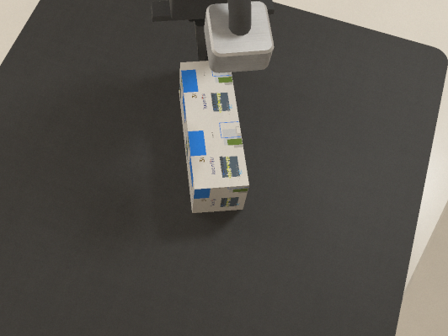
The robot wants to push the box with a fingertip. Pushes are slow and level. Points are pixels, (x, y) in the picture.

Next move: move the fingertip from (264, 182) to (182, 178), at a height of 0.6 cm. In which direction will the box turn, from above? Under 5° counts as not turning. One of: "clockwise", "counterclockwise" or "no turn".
clockwise

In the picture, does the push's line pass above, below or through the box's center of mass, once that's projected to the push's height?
Below it

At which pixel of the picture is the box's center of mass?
(211, 134)

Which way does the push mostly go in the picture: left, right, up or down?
left
